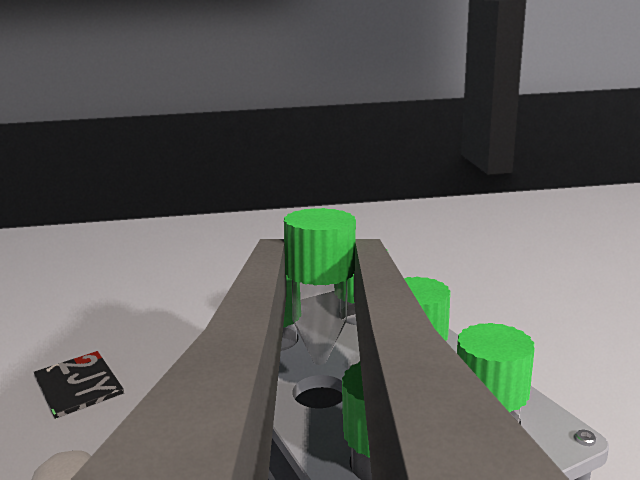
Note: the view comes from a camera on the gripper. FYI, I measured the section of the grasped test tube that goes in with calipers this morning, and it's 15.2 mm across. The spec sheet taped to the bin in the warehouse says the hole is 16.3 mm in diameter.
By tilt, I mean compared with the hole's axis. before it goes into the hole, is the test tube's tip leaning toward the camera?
yes
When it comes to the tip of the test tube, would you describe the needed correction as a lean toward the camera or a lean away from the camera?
Away
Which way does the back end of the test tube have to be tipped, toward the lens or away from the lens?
Toward the lens
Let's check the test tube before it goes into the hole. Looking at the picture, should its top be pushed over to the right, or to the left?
Left
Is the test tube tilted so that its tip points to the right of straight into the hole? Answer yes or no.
no
